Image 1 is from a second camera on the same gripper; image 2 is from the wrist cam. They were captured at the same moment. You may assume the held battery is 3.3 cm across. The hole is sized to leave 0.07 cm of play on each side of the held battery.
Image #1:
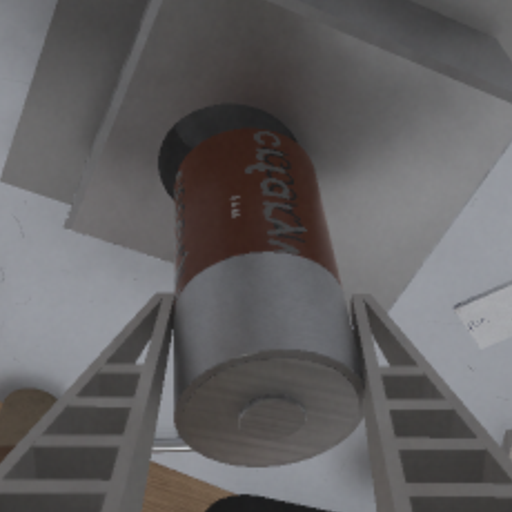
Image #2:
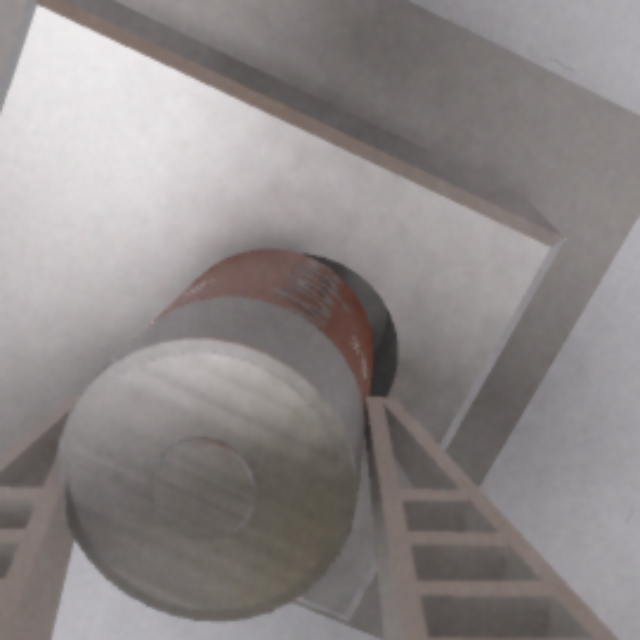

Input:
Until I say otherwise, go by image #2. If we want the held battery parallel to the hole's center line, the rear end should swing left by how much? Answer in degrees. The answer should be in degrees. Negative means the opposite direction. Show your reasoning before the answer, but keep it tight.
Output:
Tip at [271, 351]
50 mm back along its center line: [220, 453]
If it were straight, that would be at [255, 484]
The difference has a component of 37.3 px left
At about 8.48 px/mm, that's 37.3 / 8.48 = 4.4 mm
Its rear end leans asin(4.4 / 50) = 5° that way, so its tip points right
=> -5
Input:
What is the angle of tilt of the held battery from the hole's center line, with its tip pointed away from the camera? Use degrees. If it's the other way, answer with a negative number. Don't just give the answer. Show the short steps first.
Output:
Tip at [271, 351]
50 mm back along its center line: [220, 453]
If it were straight, that would be at [255, 484]
The difference has a component of 27.5 px towards the camera
At about 7.7 px/mm, that's 27.5 / 7.7 = 3.6 mm
Its rear end leans asin(3.6 / 50) = 4° that way, so its tip points away from the camera
=> 4
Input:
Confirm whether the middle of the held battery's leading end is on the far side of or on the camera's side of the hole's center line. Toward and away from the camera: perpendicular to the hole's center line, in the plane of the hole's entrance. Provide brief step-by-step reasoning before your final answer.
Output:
Image #2: tip at [271, 351], hole at [294, 355]
Image #1: tip at [245, 184], hole at [230, 167]
Let g be the gap along the axis, d the offset away from image #2's camera, and s the offset to the right in image #2
s ≈ -3.8 mm
In image #2 it looks -0.6 mm out along the axis: 0.32 g + 0.95 d + 0.03 s = -0.6
In image #1 it looks 3.9 mm out along the axis: 0.56 g - 0.83 d = 3.9
Solving: g = 4.1 mm, d = -1.9 mm
=> Camera's side
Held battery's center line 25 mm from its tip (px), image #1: [254, 261]
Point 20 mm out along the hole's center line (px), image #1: [227, 218]
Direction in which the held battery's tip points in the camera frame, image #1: [-0.09, -0.58, 0.81]
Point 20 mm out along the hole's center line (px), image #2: [291, 399]
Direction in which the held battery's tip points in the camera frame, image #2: [0.11, -0.32, 0.94]
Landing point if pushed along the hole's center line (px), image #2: [271, 343]
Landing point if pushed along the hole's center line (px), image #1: [246, 174]
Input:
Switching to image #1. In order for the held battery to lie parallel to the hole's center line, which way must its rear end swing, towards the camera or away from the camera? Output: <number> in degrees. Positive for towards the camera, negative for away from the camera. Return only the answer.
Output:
4
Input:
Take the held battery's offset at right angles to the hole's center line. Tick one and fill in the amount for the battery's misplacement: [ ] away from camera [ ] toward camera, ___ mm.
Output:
Away from camera, 2.0 mm
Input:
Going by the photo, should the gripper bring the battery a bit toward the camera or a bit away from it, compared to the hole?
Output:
A bit toward the camera, 2.0 mm.
